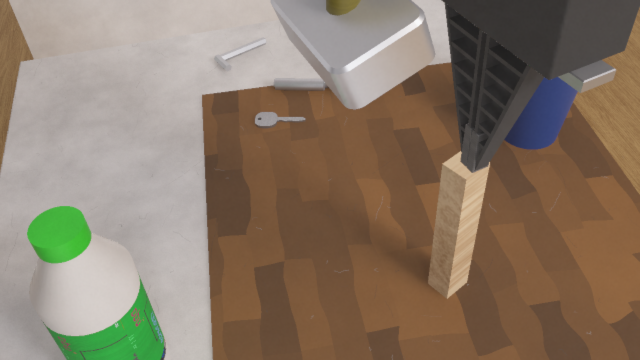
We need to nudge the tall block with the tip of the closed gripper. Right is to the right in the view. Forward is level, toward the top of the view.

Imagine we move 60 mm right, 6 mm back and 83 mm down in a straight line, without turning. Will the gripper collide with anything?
No.
